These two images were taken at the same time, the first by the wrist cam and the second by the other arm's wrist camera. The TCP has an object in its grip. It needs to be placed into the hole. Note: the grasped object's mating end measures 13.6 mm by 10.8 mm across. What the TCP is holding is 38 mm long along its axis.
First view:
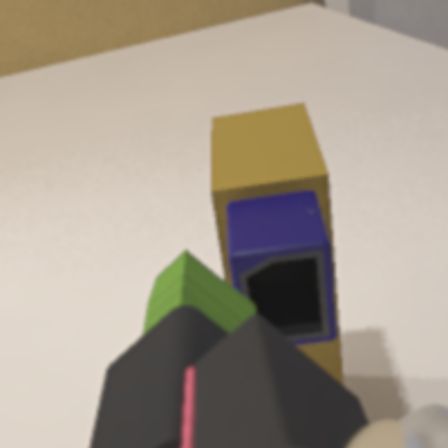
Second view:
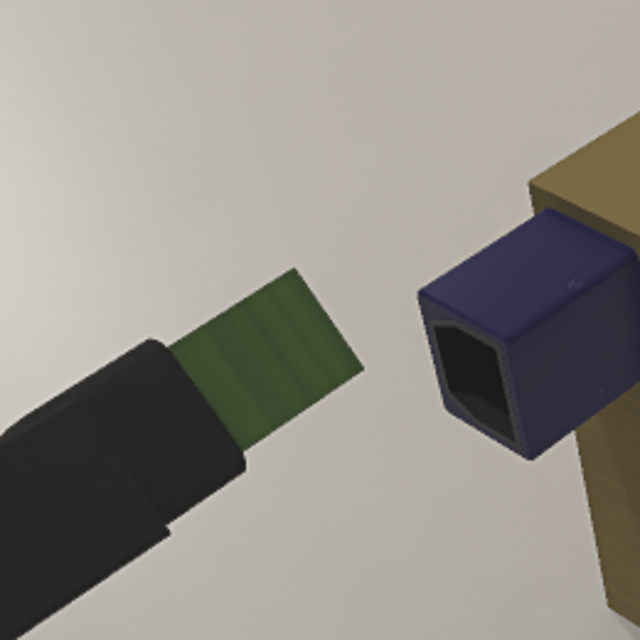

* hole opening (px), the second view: [473, 378]
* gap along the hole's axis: 10 mm

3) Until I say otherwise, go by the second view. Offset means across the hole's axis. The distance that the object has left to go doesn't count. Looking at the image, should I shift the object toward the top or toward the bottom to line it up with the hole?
Shift it toward the bottom of the image.

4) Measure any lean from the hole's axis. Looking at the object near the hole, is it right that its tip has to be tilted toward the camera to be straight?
No

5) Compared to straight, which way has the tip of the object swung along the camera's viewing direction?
Toward the camera
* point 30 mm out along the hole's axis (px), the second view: [262, 524]
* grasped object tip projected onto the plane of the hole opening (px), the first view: [196, 265]
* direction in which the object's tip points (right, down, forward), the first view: [0.10, -0.56, 0.82]
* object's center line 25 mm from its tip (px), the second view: [127, 449]
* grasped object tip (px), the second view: [316, 325]
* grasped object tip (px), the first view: [195, 298]
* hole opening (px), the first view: [284, 299]

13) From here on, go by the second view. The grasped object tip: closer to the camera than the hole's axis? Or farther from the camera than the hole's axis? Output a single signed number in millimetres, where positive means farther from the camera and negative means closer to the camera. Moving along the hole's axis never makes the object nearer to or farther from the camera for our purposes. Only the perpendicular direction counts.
4

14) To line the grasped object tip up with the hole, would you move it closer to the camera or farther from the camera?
closer
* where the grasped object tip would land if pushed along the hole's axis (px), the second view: [387, 281]

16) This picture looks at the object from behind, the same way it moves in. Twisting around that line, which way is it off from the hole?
Counterclockwise.

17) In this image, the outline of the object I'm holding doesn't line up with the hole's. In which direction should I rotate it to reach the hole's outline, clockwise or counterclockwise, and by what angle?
Clockwise, 38°.
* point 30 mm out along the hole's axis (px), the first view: [302, 419]

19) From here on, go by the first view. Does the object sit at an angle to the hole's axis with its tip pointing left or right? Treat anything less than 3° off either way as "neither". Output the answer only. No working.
neither
